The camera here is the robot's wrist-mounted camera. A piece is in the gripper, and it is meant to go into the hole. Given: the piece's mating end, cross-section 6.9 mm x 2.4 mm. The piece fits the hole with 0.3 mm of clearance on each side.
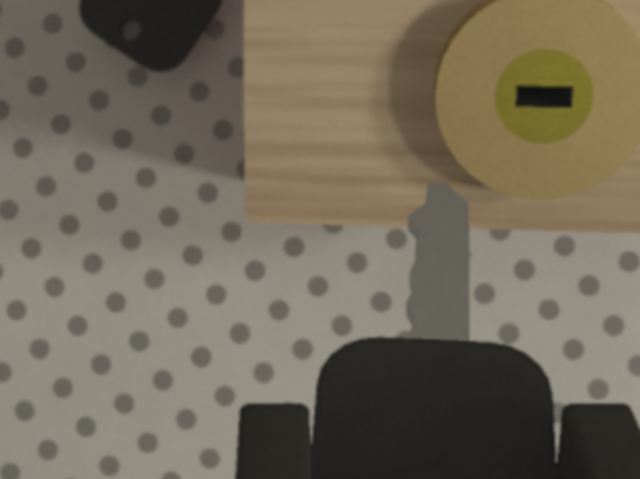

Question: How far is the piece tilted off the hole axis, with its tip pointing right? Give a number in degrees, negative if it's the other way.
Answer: 1
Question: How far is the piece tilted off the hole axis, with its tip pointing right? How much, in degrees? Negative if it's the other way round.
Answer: 1
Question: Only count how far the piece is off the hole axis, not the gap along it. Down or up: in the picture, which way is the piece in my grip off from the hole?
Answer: down
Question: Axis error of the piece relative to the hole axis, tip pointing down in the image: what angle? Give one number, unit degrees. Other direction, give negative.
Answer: -32
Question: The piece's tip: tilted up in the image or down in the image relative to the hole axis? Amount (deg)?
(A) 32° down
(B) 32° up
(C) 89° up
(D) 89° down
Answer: B
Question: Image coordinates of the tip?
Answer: (436, 190)
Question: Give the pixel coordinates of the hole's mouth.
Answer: (544, 96)
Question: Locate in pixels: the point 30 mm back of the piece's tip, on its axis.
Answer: (432, 424)
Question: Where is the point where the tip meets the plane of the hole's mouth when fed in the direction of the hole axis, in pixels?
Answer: (429, 120)
